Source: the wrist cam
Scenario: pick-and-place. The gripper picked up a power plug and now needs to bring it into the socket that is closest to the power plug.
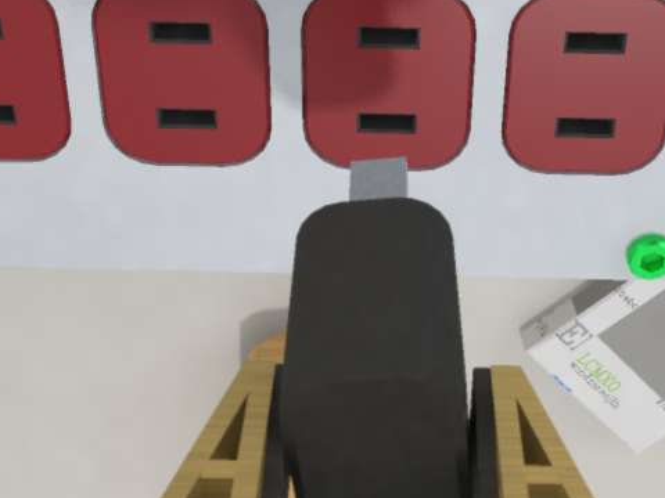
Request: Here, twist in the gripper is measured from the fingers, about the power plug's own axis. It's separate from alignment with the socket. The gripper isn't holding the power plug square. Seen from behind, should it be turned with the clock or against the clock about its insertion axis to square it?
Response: It should be turned with the clock.
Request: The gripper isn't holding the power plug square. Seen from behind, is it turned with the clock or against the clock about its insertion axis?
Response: It's turned against the clock.
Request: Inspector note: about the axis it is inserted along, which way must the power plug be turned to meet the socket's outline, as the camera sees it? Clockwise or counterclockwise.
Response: clockwise
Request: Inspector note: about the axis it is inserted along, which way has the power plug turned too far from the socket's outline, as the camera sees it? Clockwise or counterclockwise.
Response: counterclockwise
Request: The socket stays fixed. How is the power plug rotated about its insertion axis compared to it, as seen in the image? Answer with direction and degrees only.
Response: counterclockwise 6.9 degrees
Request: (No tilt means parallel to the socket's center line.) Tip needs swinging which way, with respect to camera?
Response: Toward the camera.
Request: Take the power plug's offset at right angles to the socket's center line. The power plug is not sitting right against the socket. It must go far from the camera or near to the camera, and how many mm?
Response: Near to the camera, by 2.6 mm.
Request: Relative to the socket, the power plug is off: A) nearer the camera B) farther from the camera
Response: B
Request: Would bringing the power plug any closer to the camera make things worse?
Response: No
